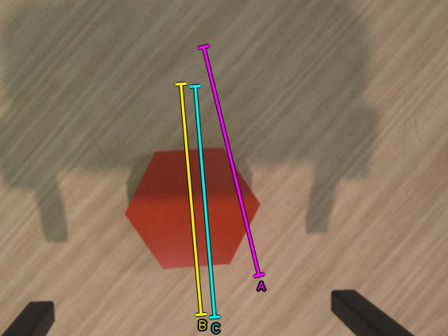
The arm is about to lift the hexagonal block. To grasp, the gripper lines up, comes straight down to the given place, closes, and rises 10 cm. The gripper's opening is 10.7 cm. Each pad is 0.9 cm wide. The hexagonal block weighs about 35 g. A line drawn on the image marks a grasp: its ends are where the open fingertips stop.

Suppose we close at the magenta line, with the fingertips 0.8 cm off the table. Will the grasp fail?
Yes
